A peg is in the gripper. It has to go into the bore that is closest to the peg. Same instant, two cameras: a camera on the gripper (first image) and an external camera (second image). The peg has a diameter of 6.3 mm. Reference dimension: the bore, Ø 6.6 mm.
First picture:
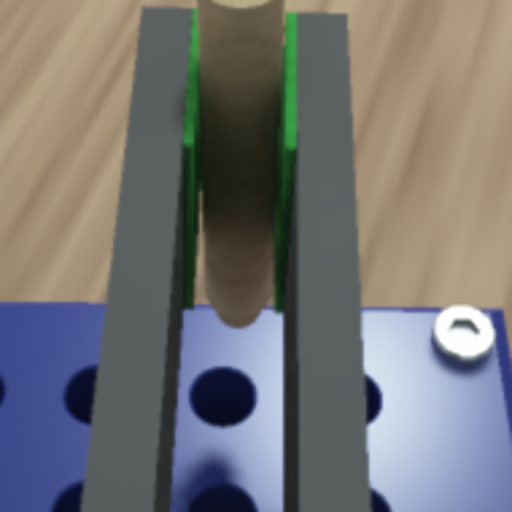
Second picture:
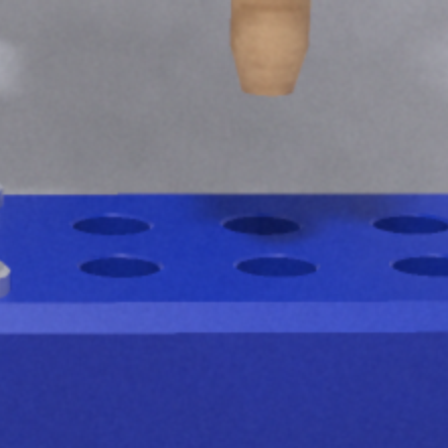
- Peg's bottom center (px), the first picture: (238, 309)
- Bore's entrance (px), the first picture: (223, 396)
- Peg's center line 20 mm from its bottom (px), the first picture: (239, 180)
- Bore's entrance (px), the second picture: (276, 265)
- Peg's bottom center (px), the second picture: (267, 91)
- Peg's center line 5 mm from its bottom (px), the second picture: (269, 29)
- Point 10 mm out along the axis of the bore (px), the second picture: (280, 145)
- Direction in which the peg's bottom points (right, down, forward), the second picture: [-0.03, 0.96, 0.29]
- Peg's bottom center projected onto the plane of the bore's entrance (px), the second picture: (262, 266)
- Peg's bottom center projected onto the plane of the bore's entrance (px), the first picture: (234, 391)
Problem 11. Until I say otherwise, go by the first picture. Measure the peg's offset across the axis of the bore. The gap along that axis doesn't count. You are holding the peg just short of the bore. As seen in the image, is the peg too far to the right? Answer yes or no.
Yes
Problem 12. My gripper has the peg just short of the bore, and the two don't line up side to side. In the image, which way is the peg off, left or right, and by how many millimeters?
Right, 1.2 mm
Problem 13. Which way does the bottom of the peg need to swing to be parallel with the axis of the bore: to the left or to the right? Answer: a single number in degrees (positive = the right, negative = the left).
-1
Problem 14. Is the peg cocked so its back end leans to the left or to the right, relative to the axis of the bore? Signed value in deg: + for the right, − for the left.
-1
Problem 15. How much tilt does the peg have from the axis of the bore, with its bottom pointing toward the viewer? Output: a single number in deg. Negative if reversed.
-2
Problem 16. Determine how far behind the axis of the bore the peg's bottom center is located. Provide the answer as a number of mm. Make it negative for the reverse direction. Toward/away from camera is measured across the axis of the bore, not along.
+0.6
